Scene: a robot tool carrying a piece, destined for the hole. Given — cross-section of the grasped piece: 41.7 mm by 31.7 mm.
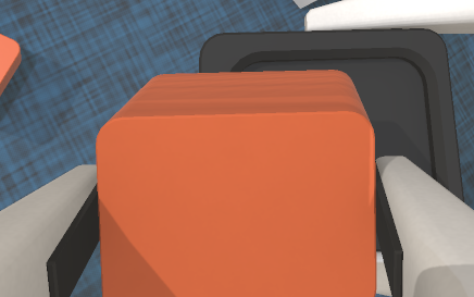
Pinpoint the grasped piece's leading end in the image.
(251, 150)
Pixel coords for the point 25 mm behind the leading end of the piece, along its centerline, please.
(239, 209)
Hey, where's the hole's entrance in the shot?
(336, 138)
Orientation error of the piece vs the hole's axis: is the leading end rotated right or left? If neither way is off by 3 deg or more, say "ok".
Right
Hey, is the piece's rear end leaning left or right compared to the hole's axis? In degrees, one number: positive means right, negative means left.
-6
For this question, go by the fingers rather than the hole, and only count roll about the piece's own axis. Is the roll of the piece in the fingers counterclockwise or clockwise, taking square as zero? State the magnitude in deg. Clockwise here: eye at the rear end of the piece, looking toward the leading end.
0 deg
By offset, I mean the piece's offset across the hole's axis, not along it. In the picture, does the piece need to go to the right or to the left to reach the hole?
It needs to go to the right.
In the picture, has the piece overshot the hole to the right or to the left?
It has overshot to the left.
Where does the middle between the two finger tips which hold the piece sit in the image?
(243, 177)
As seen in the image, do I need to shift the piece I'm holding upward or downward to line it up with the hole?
upward
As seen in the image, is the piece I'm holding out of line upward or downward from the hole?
downward
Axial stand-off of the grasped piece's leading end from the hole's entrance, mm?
Unclear from nearly end-on: about 12 to 26 mm. A side view would settle it.
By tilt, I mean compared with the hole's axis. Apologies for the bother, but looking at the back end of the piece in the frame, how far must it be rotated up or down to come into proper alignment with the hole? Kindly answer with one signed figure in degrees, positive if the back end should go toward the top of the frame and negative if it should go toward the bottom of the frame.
+19°
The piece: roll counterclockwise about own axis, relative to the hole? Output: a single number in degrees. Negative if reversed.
0
